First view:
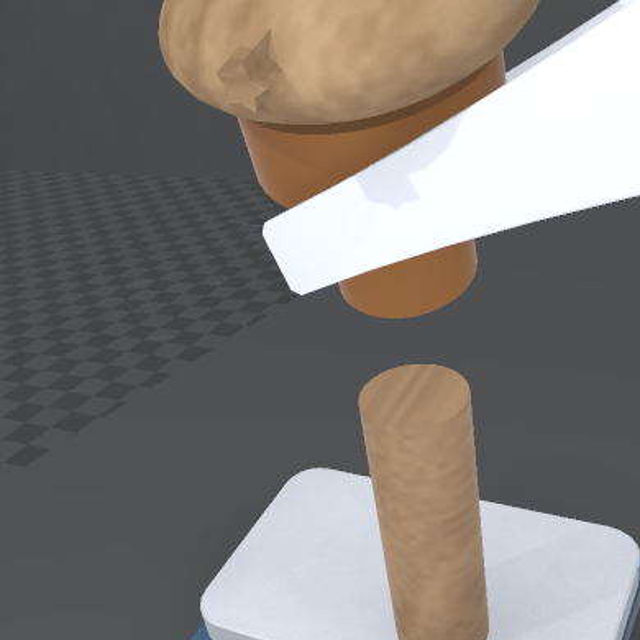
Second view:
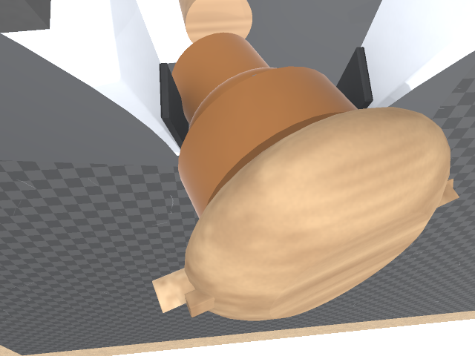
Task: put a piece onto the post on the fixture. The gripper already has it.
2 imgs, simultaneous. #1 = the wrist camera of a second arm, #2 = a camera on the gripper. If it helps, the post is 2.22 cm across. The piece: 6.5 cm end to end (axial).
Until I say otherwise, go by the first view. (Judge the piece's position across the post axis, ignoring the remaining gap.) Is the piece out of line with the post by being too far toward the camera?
No
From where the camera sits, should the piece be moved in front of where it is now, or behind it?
in front
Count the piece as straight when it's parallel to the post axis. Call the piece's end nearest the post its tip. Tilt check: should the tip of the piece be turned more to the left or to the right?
left
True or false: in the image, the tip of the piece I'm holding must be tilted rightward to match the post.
False
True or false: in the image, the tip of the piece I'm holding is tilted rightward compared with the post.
True
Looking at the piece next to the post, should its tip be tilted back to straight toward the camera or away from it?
Its tip should be tilted back toward the camera.
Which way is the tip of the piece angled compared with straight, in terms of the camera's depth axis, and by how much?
Away from the camera, 12°
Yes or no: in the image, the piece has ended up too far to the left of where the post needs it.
No
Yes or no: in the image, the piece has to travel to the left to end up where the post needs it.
Yes
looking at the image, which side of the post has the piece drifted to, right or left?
right
